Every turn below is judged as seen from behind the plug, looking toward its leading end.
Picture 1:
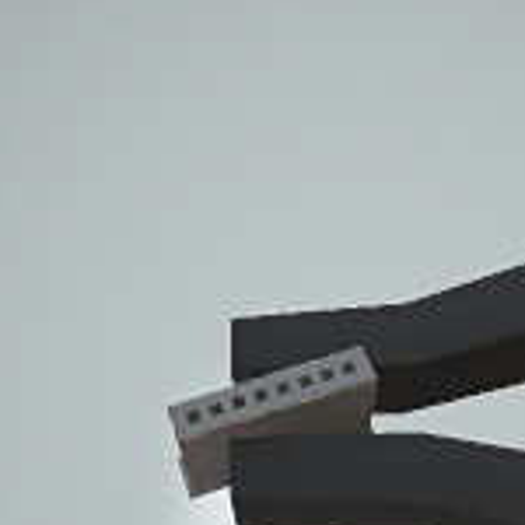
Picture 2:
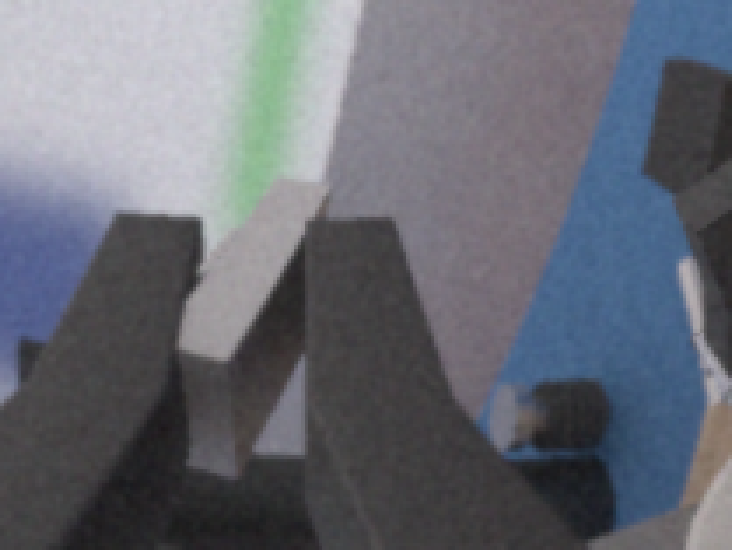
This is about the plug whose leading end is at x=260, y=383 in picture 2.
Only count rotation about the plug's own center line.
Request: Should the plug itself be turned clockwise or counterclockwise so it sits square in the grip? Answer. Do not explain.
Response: counterclockwise
